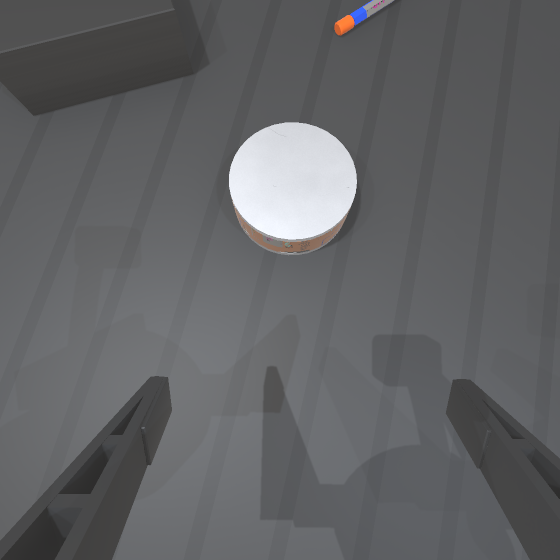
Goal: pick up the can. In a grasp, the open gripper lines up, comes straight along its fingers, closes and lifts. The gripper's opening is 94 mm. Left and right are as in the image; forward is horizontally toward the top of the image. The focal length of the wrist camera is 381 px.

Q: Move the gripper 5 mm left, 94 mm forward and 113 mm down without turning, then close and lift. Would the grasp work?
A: No
